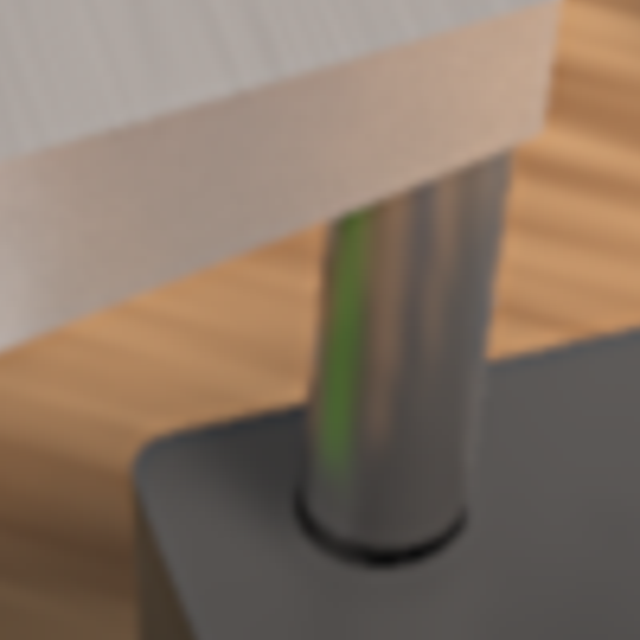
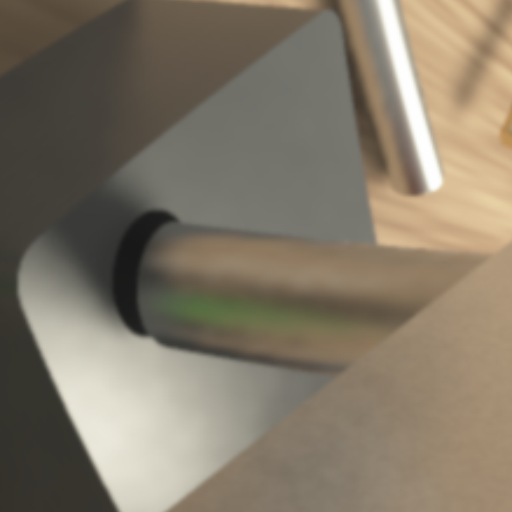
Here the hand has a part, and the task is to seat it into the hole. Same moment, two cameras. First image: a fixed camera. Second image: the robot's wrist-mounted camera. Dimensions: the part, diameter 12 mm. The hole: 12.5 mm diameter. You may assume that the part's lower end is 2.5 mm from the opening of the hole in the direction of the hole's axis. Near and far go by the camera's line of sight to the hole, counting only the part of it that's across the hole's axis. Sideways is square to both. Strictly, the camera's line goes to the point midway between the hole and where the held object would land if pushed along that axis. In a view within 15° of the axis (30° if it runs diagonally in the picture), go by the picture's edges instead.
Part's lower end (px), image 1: [383, 487]
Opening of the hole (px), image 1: [381, 504]
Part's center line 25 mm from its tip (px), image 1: [416, 213]
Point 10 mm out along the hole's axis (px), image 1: [382, 404]
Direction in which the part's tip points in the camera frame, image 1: [-0.07, 0.63, 0.77]
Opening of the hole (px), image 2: [153, 273]
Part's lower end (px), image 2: [174, 285]
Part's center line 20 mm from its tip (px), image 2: [358, 310]
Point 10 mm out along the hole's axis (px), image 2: [234, 294]
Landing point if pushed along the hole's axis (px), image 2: [155, 280]
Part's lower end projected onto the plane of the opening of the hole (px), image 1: [382, 511]
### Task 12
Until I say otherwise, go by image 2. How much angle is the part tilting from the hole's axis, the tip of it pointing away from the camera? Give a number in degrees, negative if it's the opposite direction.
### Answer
-3
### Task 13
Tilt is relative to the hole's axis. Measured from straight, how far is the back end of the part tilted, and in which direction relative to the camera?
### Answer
3°, away from the camera
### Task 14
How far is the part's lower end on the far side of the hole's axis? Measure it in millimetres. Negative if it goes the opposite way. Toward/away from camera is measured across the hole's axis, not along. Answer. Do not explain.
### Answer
0
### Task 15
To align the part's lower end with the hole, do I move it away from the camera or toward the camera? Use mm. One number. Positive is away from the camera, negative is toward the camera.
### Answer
0
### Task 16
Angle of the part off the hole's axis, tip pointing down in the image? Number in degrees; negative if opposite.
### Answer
4
